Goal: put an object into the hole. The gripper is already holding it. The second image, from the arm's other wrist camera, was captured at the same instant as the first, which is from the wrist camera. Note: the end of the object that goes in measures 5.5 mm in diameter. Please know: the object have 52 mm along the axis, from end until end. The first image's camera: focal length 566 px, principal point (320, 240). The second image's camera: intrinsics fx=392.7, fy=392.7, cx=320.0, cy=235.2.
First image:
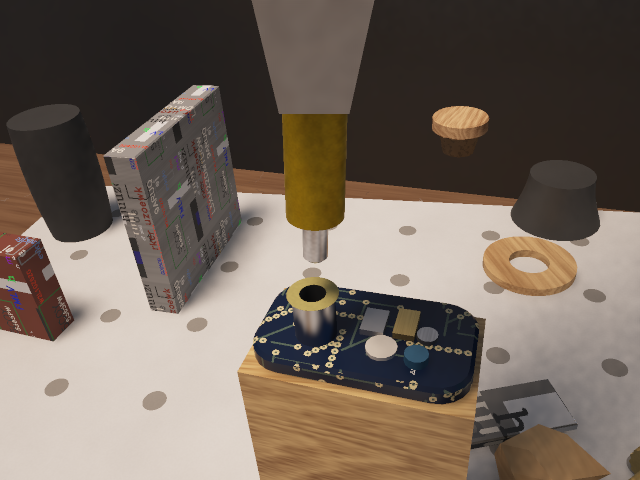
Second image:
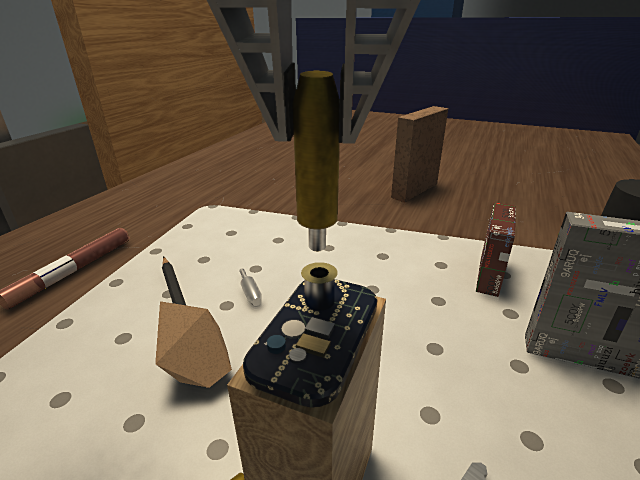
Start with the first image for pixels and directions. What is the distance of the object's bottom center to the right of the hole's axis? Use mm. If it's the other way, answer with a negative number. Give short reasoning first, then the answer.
Bottom at (315, 258), hole at (312, 293)
Gap along the axis ≈ 10.3 mm
Pushed straight in, it lands at (318, 294)
Its miss has a component of 5.8 px to the right
Scale that way ≈ 4.35 px/mm
Offset = 5.8 / 4.35 = 1.3 mm
So: 1.3
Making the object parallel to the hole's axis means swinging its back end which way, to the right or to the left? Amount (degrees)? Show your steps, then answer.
Bottom at (315, 258)
30 mm back along its center line: (314, 129)
If it were straight, that would be at (304, 130)
The difference has a component of 10.5 px to the right
At about 5.27 px/mm, that's 10.5 / 5.27 = 2.0 mm
Its back end leans asin(2.0 / 30) = 4° that way, so its bottom points to the left
So: left, 4°
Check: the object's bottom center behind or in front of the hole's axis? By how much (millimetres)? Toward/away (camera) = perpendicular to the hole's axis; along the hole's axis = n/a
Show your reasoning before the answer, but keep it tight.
The first image: bottom at (315, 258), hole at (312, 293)
The second image: bottom at (317, 248), hole at (319, 272)
Let g be the gap along the axis, d the offset away from the first image's camera, and s the offset to the right in the first image
s ≈ 1.3 mm
In the first image it looks 7.6 mm out along the axis: 0.77 g + 0.64 d = 7.6
In the second image it looks -0.5 mm across the axis (right is positive): 1.0 d - 0.03 s = -0.5
Solving: g = 10.3 mm, d = -0.5 mm
So: in front, 0.5 mm
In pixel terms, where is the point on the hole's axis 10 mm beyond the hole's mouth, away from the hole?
(309, 258)
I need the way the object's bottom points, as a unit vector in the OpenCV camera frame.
[0.00, 0.83, 0.55]
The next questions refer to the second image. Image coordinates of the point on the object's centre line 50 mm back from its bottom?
(316, 82)
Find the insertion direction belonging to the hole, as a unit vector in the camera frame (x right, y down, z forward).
[0.01, 0.87, 0.50]
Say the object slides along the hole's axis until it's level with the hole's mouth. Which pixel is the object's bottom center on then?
(317, 274)
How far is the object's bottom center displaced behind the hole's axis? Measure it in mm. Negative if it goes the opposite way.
-1.3
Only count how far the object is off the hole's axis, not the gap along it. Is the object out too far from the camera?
No
